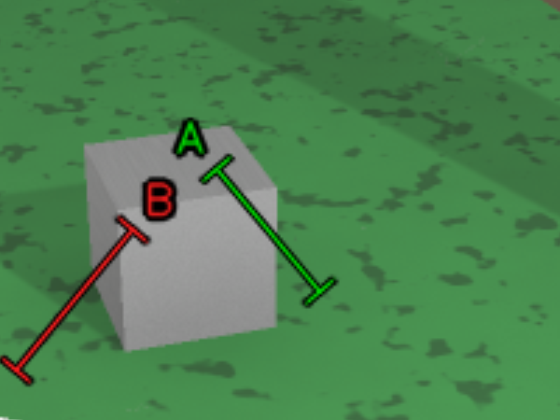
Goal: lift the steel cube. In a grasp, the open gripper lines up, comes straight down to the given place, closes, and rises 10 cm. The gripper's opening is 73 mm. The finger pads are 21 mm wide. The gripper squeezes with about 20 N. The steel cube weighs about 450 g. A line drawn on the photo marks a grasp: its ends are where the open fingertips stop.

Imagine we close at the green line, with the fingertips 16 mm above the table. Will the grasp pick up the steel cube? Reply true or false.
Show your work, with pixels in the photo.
Open fingertips: (216, 169) and (319, 291)
Way in: clear.
The fingers overlap it by 22 mm from their tips.
Width at the pads: 38 mm
Once gripped, the pads press on it head-on.
Weight: about 450 g
Center of mass: (179, 235), 18 mm horizontally from the middle of where it's gripped
The pads can hold that.
Answer: true
